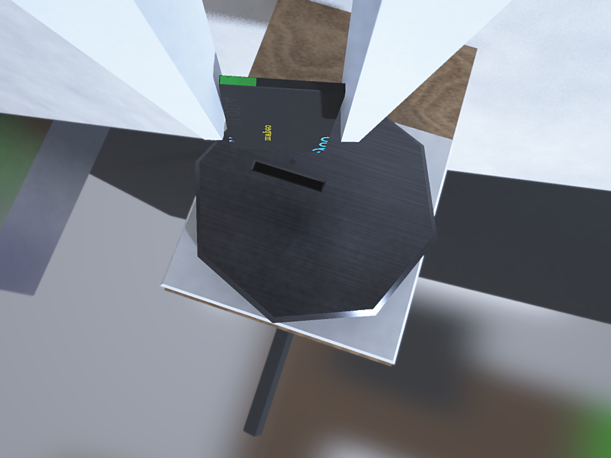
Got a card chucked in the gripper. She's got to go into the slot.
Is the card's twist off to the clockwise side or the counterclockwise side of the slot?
counterclockwise
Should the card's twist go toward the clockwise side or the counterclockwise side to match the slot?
clockwise
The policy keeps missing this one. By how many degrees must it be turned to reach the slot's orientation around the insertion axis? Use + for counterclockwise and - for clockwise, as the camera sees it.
-17°
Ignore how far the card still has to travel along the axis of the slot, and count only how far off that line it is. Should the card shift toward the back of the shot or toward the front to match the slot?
Toward the back
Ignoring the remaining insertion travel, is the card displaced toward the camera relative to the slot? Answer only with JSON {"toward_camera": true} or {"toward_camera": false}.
{"toward_camera": true}
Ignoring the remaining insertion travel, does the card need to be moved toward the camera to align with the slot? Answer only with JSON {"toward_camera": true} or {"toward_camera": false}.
{"toward_camera": false}
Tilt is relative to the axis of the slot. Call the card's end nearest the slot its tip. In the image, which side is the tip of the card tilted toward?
Left
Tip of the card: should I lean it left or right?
Right.
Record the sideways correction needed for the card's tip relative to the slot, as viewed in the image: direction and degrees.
Right, 5°
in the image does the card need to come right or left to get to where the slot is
right
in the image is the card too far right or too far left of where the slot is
too far left
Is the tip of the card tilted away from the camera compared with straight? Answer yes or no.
yes
